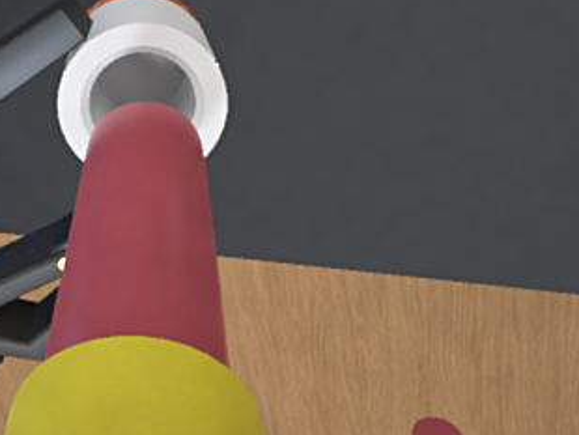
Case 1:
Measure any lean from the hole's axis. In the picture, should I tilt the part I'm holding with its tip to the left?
Yes
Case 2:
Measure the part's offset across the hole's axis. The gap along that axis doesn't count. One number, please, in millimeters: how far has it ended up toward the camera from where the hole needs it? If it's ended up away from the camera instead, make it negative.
-5.3 mm
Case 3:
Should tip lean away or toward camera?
away
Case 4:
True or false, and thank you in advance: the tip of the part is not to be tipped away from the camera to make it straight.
False
